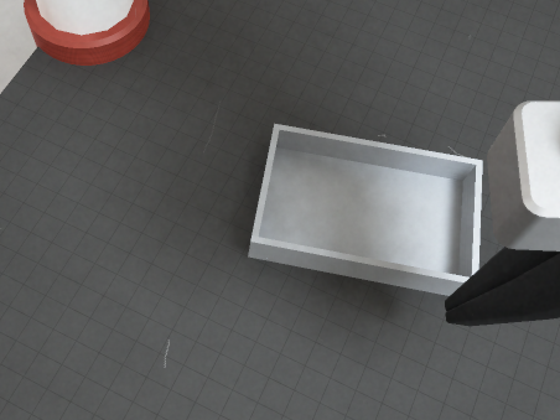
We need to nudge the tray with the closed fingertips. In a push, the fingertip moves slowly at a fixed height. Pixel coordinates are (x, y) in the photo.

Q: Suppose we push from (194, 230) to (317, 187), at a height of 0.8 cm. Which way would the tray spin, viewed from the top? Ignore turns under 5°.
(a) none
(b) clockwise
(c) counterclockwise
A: b

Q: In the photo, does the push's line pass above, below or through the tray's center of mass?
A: Above it

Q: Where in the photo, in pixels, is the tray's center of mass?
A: (363, 211)

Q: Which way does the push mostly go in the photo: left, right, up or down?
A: right
